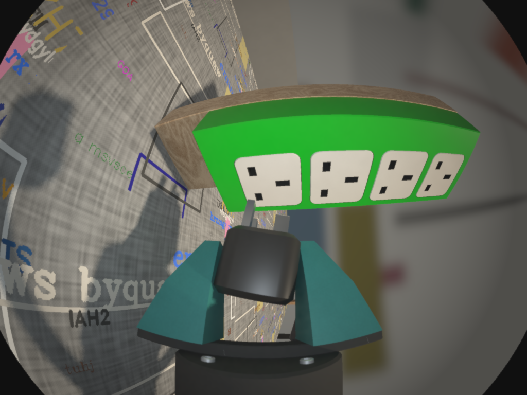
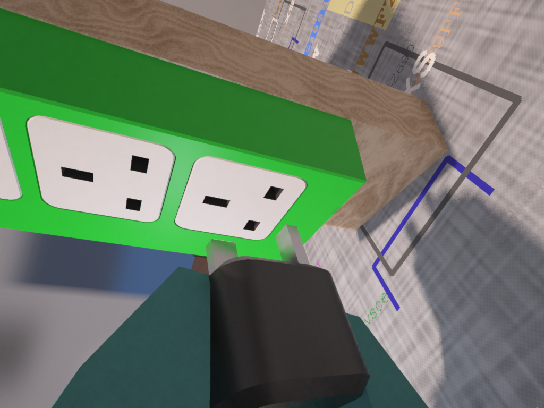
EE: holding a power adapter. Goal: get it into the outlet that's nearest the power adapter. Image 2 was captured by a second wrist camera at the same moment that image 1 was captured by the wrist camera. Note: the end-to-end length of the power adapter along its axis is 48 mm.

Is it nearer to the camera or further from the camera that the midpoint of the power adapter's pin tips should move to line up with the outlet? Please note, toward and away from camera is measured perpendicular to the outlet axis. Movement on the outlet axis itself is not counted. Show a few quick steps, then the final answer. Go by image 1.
Image 1: tip at [269, 214], outlet at [270, 184]
Image 2: tip at [242, 246], outlet at [236, 205]
Let g be the gap along the axis, d the offset away from image 1's camera, and s the offset to the right in image 1
s ≈ 0.8 mm
In image 1 it looks 17.1 mm out along the axis: 0.69 g + 0.72 d = 17.1
In image 2 it looks 12.7 mm out along the axis: 0.82 g - 0.51 d - 0.27 s = 12.7
Solving: g = 19.1 mm, d = 5.4 mm
Final answer: Nearer
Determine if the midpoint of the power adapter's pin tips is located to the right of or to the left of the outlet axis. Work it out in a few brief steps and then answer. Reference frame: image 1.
Tip at [269, 214], outlet at [270, 184]
Gap along the axis ≈ 19.2 mm
Pushed straight in, it lands at [271, 190]
Its miss has a component of 1.2 px to the right
Scale that way ≈ 1.59 px/mm
Offset = 1.2 / 1.59 = 0.8 mm
Final answer: Right
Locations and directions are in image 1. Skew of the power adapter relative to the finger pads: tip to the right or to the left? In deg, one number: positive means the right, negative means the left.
+10
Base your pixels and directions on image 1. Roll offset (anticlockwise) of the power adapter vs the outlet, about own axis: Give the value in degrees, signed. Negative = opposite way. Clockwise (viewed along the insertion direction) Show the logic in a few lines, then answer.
Across its tip, its midline runs from [250, 211] to [289, 217]
Matched to the outlet, that would run from [250, 212] to [289, 215]
So it's rolled about 10° clockwise
Final answer: -10
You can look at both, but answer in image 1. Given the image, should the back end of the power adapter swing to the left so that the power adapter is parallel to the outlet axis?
No
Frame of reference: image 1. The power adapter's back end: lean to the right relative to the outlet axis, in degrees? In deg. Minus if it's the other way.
-6
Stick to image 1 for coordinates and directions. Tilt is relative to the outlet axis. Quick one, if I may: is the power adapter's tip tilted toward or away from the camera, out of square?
Toward
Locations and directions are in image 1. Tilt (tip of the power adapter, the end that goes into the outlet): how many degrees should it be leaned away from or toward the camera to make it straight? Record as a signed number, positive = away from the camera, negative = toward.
10°
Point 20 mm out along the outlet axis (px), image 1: [268, 209]
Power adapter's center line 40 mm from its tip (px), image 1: [256, 284]
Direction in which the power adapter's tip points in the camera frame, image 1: [0.18, -0.84, 0.52]
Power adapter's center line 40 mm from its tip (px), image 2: [270, 382]
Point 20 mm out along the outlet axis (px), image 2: [236, 256]
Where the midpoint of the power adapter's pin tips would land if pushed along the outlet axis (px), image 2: [242, 197]
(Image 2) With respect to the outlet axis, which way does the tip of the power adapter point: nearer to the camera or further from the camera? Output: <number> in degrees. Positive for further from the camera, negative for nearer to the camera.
+7
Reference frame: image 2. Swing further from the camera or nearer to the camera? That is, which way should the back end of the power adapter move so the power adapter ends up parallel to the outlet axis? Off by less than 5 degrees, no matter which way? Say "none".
Further
